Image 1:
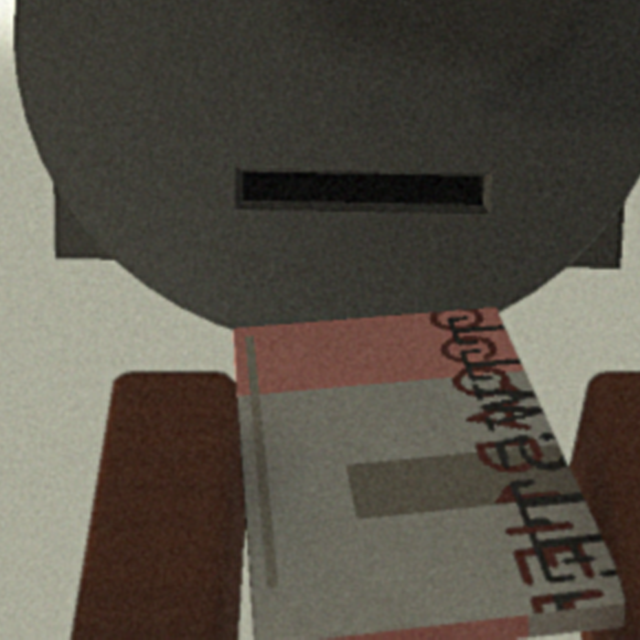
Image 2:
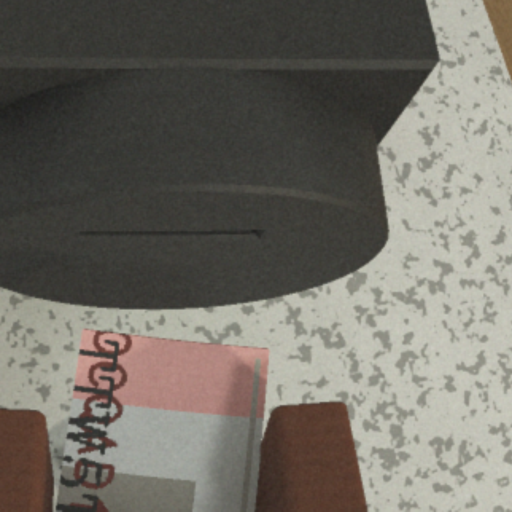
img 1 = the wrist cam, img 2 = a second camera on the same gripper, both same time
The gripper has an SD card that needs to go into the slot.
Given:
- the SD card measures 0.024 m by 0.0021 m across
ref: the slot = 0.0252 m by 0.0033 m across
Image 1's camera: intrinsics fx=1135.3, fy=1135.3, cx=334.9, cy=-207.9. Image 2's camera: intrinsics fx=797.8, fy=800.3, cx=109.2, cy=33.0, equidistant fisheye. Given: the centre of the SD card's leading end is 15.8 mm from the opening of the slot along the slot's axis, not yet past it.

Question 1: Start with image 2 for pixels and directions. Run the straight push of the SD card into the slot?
Not yet. Tilt the SD card's back end 7.6° right, pivoting on its leading end. Move the SD card 4.7 mm away from the camera. Then guide it straight in.
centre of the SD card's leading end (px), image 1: (366, 327)
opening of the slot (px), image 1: (363, 191)
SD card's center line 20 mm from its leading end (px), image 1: (409, 492)
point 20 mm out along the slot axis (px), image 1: (368, 306)
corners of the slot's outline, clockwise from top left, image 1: (242, 174), (485, 178), (484, 208), (241, 203)
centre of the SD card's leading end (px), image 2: (175, 340)
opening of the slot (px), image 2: (169, 236)
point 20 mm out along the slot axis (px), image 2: (173, 377)
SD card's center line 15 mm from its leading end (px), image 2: (162, 455)
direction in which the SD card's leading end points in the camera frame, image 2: [0.13, -0.84, 0.52]
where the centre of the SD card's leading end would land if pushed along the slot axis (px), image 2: (172, 225)
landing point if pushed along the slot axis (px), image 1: (362, 234)
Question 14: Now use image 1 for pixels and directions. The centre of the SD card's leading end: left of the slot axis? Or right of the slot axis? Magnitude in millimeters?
0.3 mm left
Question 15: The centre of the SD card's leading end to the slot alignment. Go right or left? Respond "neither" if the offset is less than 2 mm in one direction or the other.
neither
